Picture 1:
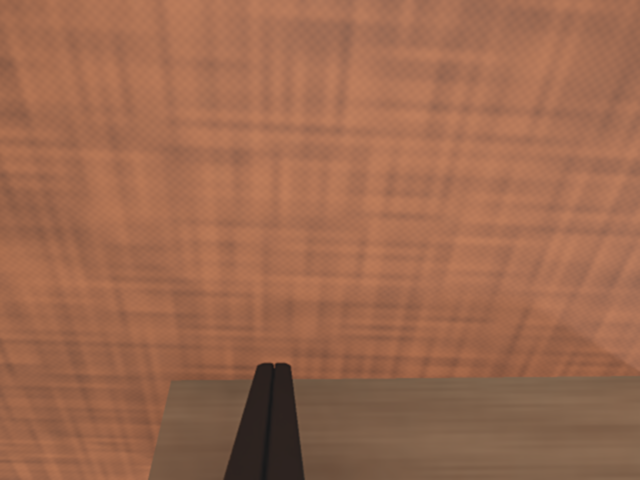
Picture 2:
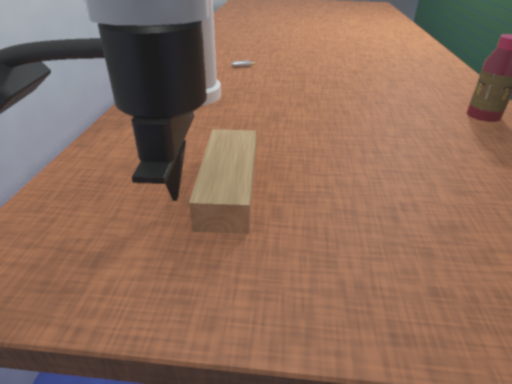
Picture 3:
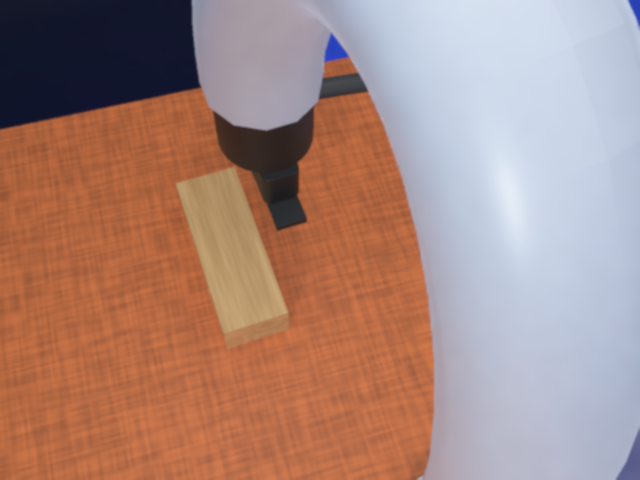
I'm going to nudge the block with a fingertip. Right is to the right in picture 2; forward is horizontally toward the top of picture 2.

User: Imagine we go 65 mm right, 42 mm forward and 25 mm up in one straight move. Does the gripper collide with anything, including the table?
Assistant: Yes
